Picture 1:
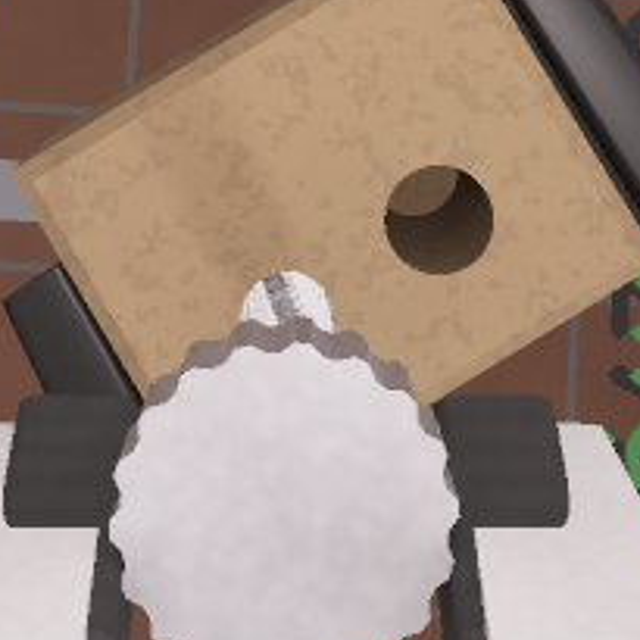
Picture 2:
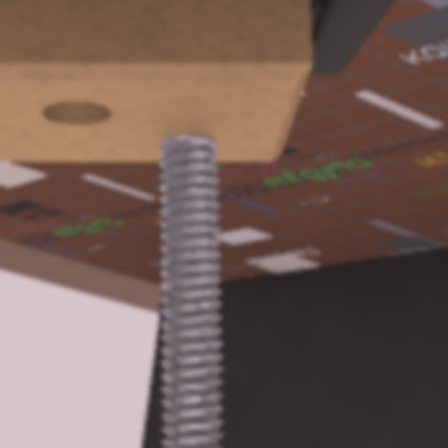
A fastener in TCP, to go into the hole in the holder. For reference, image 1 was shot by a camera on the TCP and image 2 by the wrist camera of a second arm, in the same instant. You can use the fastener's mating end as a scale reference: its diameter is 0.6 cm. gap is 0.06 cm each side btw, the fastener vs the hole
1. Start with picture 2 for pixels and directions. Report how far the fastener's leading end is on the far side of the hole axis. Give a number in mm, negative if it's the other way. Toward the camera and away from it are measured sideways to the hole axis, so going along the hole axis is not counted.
0.3

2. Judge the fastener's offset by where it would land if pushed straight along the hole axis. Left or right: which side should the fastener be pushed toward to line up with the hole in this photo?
left

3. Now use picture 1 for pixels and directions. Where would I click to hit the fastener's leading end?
(286, 315)

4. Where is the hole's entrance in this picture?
(439, 220)

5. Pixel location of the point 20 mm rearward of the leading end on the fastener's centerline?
(285, 387)

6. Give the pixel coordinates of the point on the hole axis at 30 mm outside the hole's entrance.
(486, 308)

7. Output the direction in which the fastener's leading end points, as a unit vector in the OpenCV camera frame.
[0.00, 0.05, 1.00]

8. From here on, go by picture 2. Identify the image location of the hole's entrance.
(77, 113)

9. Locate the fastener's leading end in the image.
(189, 141)

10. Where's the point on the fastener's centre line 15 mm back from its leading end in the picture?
(190, 285)

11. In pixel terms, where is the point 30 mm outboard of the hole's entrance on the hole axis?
(73, 407)

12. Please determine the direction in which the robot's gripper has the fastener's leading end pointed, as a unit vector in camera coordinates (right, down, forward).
[0.00, -0.97, 0.26]

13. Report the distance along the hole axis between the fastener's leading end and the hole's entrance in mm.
2.9 mm

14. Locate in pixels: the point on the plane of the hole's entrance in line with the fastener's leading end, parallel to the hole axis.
(188, 114)

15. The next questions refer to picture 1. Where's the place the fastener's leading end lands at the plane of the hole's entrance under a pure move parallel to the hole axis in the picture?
(286, 307)
